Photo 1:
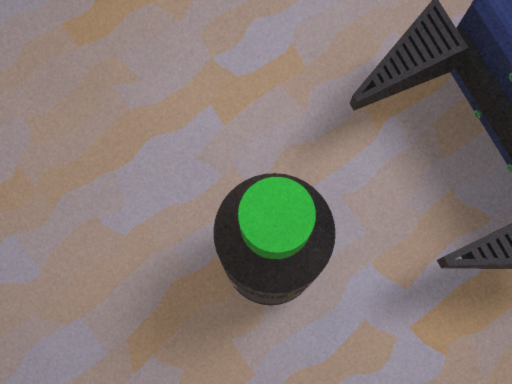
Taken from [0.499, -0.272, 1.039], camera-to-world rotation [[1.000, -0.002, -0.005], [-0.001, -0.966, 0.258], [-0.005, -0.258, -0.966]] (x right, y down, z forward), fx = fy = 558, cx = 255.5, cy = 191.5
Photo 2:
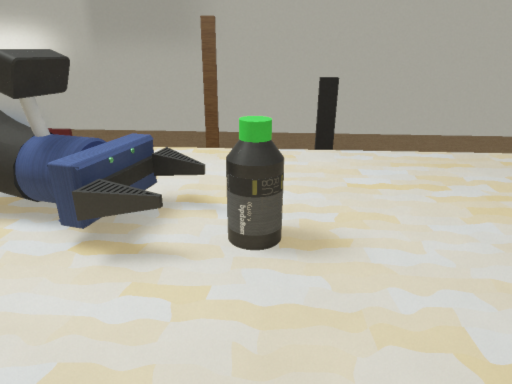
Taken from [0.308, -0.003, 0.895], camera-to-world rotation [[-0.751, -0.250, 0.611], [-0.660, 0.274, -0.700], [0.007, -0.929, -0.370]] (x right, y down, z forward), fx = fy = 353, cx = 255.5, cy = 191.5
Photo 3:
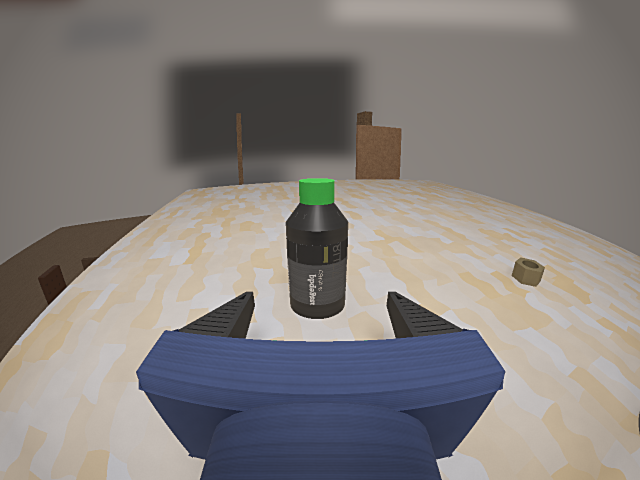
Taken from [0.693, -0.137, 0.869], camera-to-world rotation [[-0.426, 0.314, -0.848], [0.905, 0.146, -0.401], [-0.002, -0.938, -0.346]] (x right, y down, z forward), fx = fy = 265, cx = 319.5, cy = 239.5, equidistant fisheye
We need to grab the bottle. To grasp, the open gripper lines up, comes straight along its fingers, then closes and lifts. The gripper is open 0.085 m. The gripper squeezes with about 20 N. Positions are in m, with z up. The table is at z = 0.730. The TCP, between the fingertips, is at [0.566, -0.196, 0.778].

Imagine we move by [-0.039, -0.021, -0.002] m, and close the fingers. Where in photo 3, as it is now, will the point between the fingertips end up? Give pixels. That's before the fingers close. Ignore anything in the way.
[317, 271]

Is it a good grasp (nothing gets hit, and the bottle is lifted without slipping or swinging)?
No.

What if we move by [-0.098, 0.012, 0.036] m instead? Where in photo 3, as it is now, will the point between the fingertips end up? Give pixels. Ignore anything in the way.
[380, 211]

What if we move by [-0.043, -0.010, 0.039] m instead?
[333, 220]

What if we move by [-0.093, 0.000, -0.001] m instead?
[363, 250]

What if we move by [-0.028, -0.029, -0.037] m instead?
[302, 312]

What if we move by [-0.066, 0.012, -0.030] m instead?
[366, 293]

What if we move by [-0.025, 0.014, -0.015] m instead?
[353, 304]
